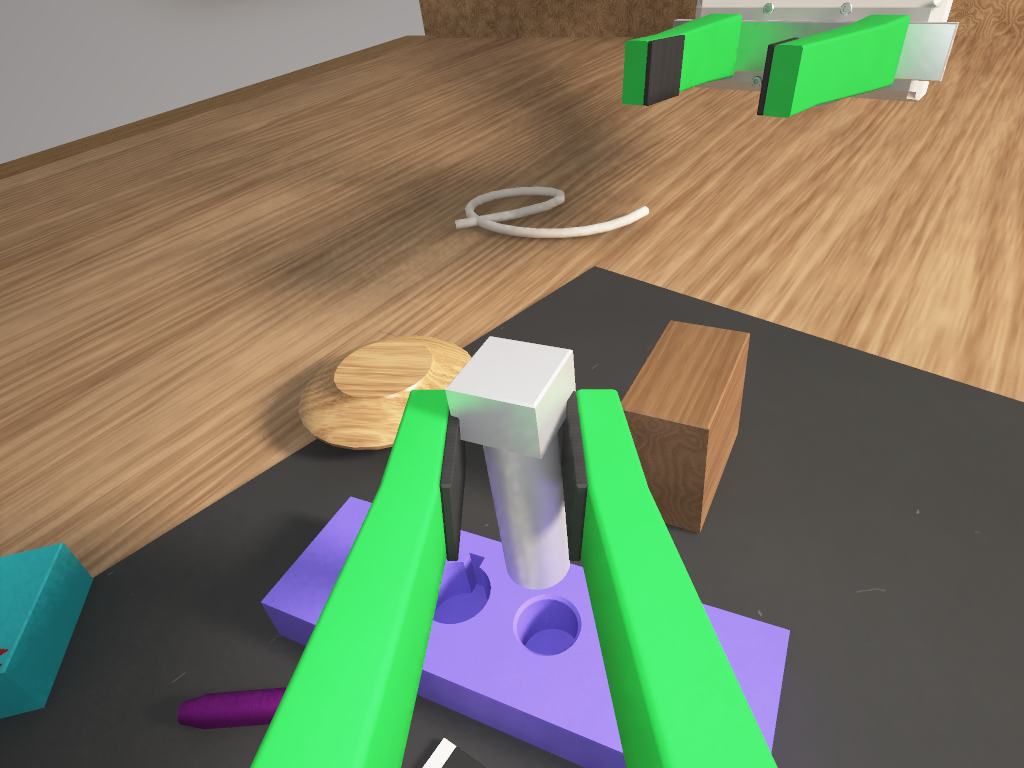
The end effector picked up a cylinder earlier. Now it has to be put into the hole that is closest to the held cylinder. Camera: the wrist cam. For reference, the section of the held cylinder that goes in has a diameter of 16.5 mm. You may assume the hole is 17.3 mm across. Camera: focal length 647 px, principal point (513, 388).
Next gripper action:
It's lined up and straight, so guide it straight in.
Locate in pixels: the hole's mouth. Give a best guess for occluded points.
(547, 623)
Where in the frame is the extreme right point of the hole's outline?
(577, 619)
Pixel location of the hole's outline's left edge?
(516, 628)
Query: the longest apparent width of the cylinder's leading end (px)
58 px
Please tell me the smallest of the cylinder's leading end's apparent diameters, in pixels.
48 px
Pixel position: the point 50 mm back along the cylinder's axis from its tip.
(516, 415)
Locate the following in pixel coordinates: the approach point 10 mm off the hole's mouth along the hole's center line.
(543, 602)
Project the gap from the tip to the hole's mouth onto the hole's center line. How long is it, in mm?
26.9 mm
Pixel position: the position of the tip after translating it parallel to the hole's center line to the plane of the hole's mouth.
(546, 623)
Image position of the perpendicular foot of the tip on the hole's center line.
(538, 563)
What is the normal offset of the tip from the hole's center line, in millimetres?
0.0 mm
